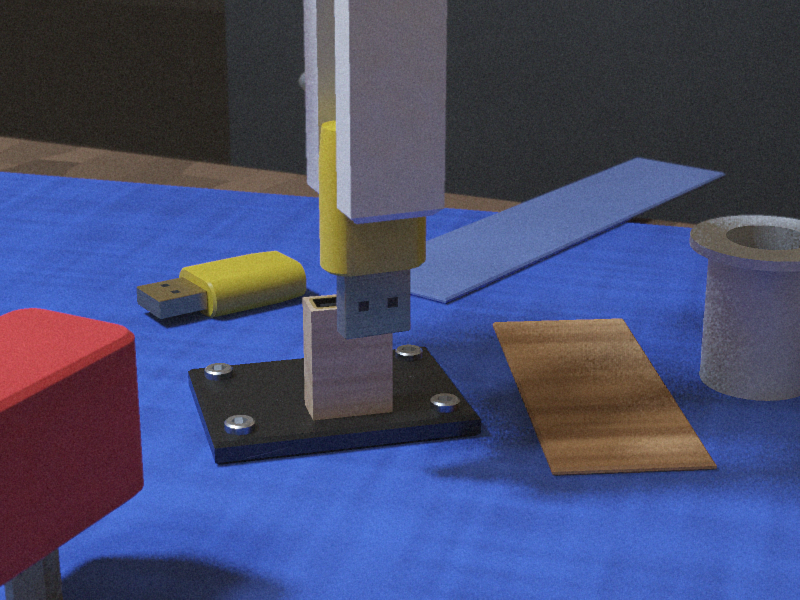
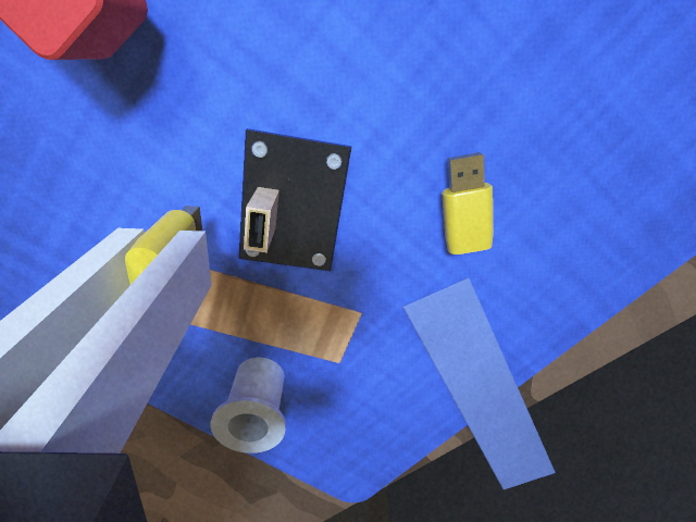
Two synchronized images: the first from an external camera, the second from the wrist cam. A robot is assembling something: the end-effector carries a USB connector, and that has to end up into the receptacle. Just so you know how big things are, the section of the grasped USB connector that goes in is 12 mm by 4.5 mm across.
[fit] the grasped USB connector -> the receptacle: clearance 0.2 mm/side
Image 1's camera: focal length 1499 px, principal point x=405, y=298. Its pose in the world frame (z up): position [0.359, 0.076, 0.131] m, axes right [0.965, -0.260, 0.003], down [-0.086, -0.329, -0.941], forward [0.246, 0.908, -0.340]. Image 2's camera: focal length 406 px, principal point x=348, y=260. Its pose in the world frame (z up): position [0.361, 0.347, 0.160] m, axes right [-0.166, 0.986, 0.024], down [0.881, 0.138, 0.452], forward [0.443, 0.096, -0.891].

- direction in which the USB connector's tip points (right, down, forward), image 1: [0.00, 0.94, 0.34]
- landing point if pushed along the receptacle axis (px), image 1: x=373, y=337
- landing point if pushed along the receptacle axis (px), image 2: x=196, y=222

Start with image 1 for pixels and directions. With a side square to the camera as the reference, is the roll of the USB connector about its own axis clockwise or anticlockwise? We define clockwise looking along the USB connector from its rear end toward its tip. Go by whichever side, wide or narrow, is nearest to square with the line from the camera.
anticlockwise
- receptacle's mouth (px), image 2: x=256, y=230

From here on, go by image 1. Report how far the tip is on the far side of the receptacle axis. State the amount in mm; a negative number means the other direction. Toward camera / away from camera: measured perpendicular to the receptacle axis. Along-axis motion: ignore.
-18.8
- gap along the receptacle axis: 1.2 mm
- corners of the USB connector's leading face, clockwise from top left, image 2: x=185, y=205, x=200, y=205, x=204, y=241, x=190, y=240
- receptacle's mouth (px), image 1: x=347, y=300

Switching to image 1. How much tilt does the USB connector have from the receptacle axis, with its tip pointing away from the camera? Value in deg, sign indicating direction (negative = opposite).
0
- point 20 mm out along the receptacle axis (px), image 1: x=346, y=196
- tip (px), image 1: x=373, y=331
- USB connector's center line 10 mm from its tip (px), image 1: x=373, y=276

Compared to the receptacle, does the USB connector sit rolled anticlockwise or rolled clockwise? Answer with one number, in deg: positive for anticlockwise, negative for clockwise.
7

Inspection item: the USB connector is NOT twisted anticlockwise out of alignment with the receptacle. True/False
False
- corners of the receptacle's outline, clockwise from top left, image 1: x=311, y=299, x=376, y=293, x=383, y=302, x=317, y=308
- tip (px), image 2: x=194, y=223
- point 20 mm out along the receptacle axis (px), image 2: x=244, y=257
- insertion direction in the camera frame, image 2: [-0.02, -0.45, 0.89]
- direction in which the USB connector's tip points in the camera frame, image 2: [-0.02, -0.45, 0.89]

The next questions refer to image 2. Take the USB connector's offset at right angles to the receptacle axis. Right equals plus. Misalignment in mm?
-19.1 mm
